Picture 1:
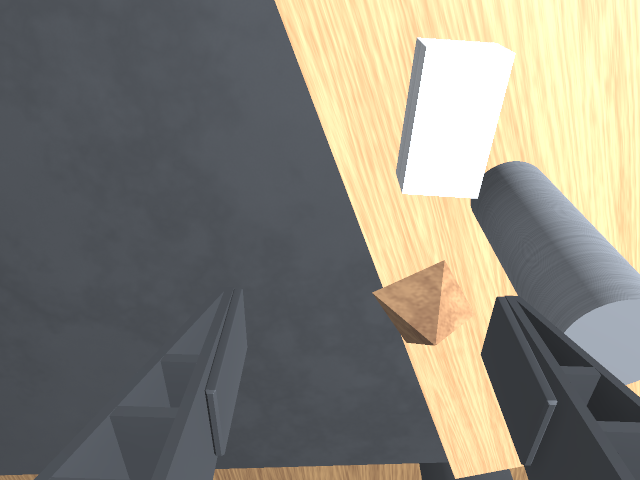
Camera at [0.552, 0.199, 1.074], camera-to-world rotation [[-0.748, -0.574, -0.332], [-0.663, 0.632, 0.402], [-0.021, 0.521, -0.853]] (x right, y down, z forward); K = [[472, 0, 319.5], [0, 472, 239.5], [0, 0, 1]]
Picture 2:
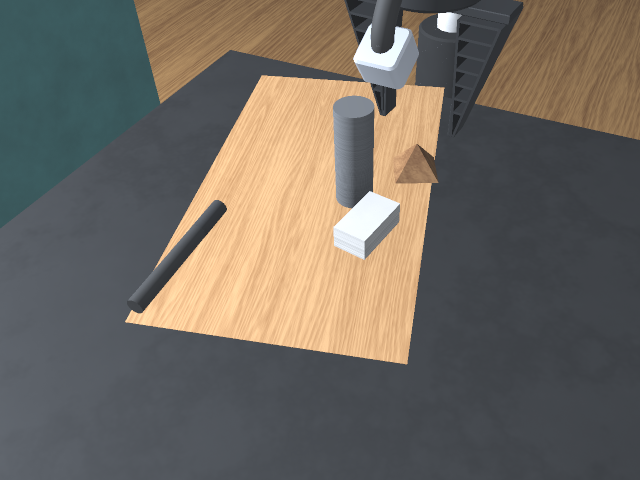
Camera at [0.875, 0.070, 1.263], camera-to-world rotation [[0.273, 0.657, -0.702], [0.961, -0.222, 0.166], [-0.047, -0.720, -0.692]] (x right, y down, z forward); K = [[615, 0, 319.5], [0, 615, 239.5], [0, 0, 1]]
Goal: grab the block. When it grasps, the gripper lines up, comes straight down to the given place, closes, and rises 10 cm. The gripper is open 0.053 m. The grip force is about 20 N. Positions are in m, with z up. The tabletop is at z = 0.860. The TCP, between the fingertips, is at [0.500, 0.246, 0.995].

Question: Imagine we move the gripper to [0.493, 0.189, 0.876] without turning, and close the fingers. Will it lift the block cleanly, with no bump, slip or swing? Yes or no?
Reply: Yes

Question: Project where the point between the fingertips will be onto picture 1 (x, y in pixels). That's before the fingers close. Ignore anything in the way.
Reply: [461, 45]

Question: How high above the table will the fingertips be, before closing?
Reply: 0.016 m

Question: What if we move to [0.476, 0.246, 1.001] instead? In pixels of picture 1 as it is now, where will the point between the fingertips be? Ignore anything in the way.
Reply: [443, 394]

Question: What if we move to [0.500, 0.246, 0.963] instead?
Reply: [359, 244]

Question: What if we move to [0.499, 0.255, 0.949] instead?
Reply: [337, 241]

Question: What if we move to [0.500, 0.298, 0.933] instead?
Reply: [258, 289]

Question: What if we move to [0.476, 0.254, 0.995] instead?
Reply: [412, 390]

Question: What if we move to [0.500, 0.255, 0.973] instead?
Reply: [336, 286]

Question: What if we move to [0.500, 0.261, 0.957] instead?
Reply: [323, 265]

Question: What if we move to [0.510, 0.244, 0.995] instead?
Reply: [334, 291]
